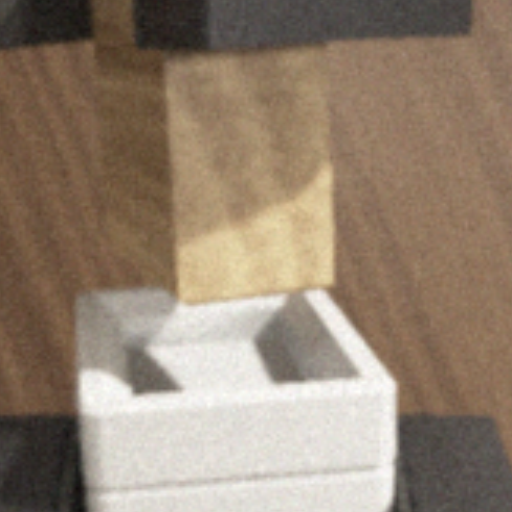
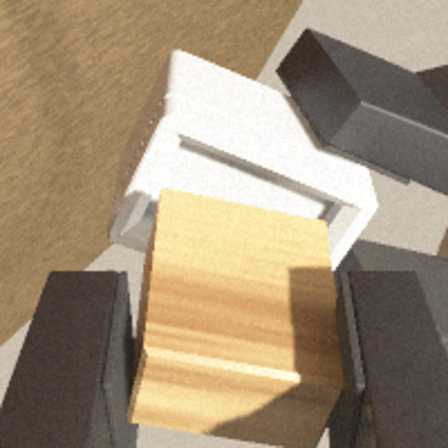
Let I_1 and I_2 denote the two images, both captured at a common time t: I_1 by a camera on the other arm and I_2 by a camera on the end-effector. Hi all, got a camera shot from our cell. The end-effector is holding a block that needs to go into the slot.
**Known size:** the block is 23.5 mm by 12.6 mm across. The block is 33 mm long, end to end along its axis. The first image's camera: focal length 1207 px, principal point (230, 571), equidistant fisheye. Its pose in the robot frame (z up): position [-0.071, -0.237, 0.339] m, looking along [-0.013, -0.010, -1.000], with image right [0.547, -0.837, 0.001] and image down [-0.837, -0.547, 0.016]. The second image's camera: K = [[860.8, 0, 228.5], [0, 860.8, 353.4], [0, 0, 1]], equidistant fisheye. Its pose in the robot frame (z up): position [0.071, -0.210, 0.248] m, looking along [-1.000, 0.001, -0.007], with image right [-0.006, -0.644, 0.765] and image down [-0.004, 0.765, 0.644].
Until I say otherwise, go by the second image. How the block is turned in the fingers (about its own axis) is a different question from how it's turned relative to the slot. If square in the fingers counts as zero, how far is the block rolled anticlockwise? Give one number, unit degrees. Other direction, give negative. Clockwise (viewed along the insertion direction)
-14
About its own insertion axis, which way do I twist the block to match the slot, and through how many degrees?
Clockwise, through 12 degrees.
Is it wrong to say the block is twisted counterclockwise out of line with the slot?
No
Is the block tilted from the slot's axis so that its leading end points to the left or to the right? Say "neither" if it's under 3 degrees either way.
neither
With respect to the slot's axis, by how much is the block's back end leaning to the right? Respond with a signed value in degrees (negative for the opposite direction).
-1
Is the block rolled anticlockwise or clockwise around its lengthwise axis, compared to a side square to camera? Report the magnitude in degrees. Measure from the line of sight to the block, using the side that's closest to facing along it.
Clockwise, 14 degrees
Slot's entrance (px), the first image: (214, 331)
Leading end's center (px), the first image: (212, 270)
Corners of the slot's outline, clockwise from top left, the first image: (118, 299), (279, 287), (334, 372), (131, 388)
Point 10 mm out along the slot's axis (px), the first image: (209, 219)
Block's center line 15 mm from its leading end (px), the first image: (202, 99)
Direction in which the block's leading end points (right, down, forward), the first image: [0.05, 0.88, 0.46]
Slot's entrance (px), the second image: (241, 220)
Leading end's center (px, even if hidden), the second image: (233, 236)
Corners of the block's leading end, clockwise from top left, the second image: (165, 189), (319, 221), (296, 281), (150, 252)
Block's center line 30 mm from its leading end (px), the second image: (234, 388)
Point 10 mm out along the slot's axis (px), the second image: (242, 261)
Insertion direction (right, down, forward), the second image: [-0.01, -0.69, 0.72]
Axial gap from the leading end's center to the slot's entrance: 5.2 mm
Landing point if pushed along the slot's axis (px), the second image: (233, 216)
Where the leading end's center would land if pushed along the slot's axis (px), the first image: (215, 326)
